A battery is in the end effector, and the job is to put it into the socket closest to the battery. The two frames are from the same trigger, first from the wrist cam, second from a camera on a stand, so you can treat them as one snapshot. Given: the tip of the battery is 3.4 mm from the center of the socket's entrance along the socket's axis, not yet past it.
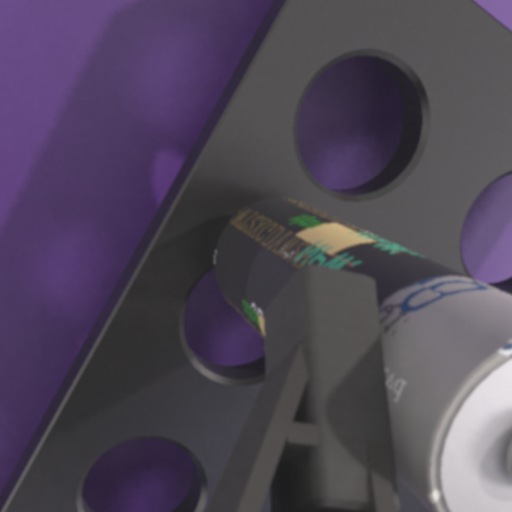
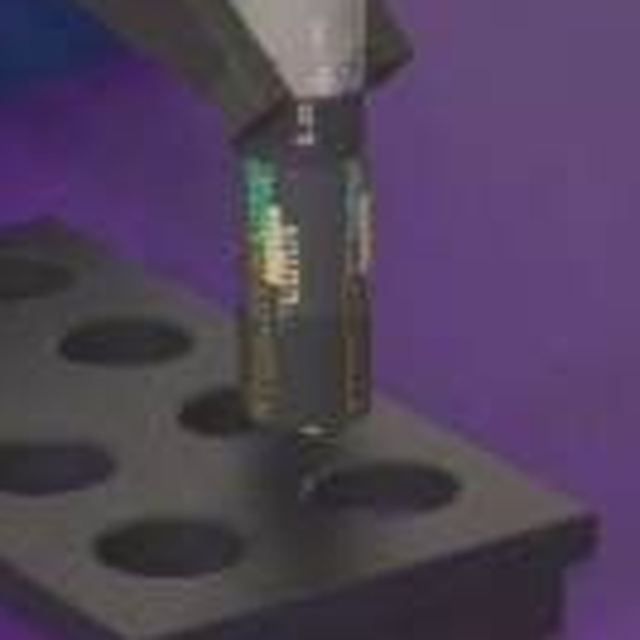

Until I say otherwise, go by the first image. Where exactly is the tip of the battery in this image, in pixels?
[273, 259]
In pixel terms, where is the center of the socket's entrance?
[247, 321]
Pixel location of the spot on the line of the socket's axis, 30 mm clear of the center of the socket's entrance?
[313, 394]
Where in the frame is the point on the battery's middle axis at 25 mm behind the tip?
[337, 304]
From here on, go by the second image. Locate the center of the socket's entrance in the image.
[248, 411]
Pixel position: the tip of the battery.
[305, 408]
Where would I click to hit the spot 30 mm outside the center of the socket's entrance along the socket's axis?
[241, 211]
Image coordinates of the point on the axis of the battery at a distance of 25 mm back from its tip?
[301, 240]
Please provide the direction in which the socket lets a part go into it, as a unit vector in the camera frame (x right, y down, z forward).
[-0.06, 0.89, 0.46]
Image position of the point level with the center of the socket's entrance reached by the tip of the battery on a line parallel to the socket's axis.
[305, 430]
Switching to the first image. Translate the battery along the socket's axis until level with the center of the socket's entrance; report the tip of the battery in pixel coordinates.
[267, 254]
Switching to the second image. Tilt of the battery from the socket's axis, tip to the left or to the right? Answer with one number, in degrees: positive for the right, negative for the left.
0
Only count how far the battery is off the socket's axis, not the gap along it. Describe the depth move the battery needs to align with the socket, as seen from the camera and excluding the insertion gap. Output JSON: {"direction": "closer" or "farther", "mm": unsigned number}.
{"direction": "farther", "mm": 7.3}
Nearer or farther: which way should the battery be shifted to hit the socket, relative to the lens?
Farther
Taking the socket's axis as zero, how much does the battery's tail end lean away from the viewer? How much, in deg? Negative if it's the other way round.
-1
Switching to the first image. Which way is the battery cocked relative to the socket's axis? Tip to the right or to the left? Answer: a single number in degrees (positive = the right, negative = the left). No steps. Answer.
0
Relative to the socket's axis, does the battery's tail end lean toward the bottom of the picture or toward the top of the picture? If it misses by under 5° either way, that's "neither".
neither
